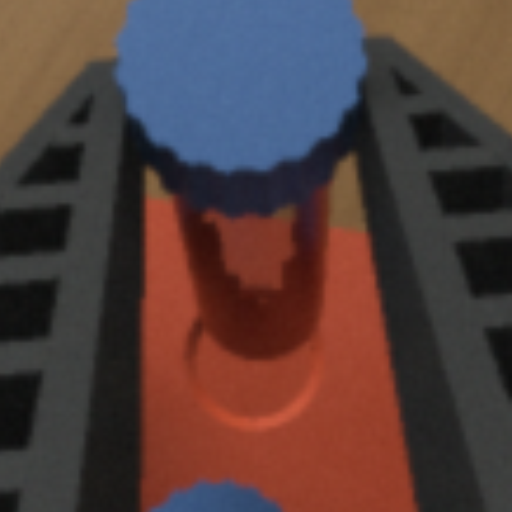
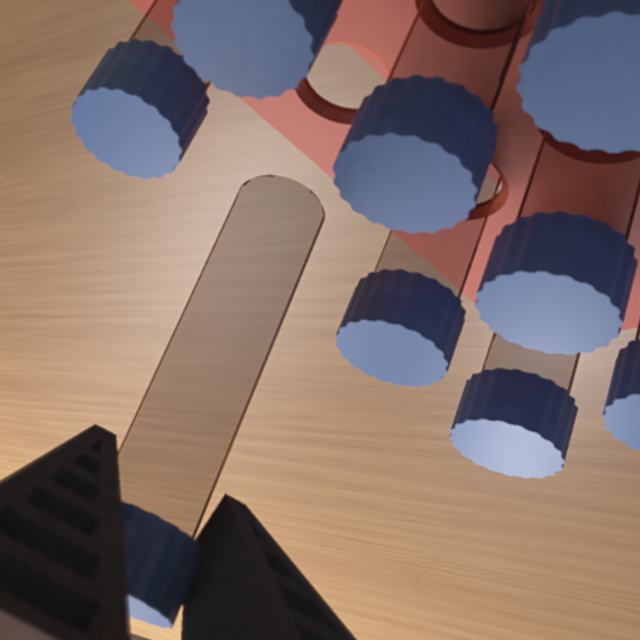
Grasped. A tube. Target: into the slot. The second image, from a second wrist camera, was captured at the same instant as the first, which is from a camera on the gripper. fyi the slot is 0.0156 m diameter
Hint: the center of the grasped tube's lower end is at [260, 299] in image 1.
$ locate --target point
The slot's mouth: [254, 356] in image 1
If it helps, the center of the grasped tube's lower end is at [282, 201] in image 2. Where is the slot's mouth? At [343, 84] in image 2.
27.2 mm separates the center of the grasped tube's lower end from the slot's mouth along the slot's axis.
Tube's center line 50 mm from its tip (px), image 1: [248, 146]
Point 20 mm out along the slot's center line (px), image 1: [258, 326]
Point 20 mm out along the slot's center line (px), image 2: [304, 166]
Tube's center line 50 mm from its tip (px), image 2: [165, 471]
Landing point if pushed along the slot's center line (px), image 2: [337, 89]
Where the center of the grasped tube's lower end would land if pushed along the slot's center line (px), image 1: [255, 342]
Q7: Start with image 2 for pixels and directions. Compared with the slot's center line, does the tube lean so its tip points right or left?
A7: Left
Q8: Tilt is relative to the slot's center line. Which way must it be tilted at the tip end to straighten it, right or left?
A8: right
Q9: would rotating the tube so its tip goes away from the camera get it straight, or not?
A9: yes
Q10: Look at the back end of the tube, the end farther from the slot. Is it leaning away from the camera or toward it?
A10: Away
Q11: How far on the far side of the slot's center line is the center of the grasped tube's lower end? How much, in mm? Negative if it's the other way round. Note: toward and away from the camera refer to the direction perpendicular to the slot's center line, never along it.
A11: 1.6
